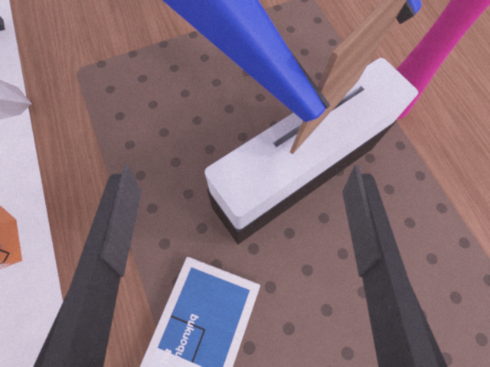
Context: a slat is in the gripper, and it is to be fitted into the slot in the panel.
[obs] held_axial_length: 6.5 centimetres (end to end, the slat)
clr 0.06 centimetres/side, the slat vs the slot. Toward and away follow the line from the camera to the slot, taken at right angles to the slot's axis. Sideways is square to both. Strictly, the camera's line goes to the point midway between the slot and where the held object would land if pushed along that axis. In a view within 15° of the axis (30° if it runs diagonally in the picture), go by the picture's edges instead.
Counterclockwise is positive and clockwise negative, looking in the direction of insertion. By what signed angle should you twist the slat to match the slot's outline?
-14°
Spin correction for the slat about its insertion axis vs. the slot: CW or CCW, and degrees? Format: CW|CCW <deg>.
CW 14
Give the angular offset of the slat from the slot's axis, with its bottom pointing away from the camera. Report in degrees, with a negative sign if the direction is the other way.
-3
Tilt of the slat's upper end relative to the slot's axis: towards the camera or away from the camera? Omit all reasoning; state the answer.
Away
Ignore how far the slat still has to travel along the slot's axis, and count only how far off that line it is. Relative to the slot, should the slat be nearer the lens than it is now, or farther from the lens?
Farther
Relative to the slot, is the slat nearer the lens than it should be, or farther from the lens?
Nearer
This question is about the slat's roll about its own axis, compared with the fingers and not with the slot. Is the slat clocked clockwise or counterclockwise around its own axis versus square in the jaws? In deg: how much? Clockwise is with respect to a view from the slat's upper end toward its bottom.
1° counterclockwise
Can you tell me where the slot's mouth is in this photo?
(320, 115)
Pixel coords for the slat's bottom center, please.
(325, 115)
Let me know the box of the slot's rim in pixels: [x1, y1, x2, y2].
[272, 85, 365, 147]
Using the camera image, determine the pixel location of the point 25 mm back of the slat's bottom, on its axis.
(342, 82)
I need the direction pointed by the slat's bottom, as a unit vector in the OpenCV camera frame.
[-0.07, 0.37, 0.93]
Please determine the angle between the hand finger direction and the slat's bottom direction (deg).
63
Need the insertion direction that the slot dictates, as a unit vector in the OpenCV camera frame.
[-0.02, 0.34, 0.94]
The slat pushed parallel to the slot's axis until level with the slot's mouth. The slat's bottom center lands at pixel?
(323, 118)
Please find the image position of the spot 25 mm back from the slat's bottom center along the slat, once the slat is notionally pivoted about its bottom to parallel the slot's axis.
(339, 84)
